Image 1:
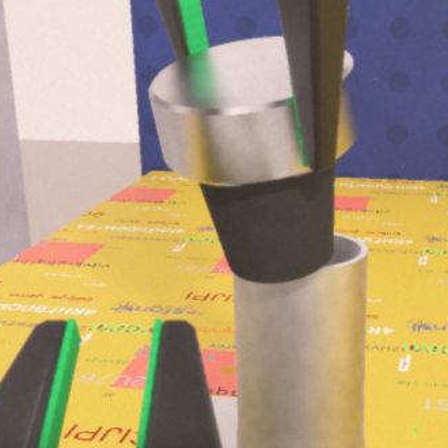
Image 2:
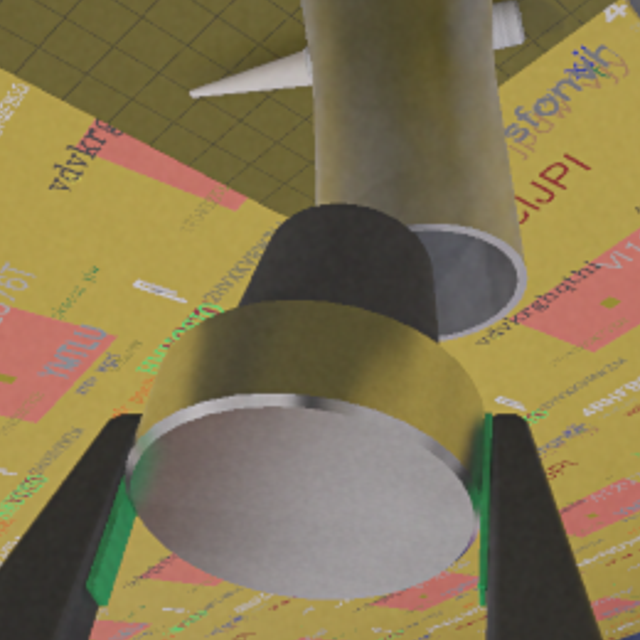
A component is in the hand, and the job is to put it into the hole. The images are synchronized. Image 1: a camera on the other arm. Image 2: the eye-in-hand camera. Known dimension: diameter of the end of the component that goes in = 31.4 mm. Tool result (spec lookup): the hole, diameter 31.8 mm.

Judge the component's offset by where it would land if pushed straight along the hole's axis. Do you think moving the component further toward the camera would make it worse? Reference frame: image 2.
Yes

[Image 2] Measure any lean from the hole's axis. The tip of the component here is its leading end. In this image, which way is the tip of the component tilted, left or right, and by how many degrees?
Right, 8 degrees

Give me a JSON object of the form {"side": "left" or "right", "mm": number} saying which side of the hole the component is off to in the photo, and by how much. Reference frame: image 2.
{"side": "left", "mm": 11.8}

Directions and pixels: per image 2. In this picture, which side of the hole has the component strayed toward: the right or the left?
It has strayed toward the left.

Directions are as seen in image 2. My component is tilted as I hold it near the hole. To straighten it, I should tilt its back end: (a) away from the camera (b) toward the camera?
a

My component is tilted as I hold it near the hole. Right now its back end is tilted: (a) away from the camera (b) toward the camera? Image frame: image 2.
b

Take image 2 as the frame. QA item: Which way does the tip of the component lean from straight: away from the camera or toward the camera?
The tip leans 13° away from the camera.
